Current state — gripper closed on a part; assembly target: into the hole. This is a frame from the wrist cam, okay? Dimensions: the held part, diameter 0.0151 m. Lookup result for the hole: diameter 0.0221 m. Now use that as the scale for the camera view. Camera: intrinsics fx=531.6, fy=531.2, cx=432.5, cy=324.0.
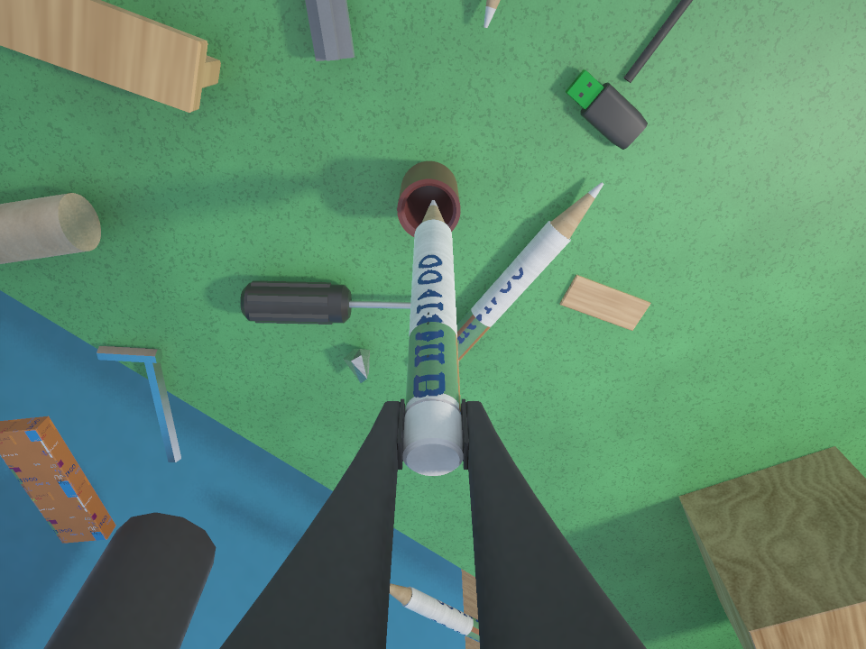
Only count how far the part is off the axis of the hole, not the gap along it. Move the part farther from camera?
Yes
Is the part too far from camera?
No
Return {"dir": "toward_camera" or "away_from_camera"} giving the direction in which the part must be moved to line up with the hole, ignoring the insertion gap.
{"dir": "away_from_camera"}
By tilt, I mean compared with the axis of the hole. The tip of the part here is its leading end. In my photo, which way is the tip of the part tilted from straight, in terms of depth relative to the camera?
Toward the camera
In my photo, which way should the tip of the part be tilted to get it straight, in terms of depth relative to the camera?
Away from the camera
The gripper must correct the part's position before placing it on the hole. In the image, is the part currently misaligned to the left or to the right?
To the right
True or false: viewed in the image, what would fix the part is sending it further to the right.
False
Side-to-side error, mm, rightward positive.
2 mm
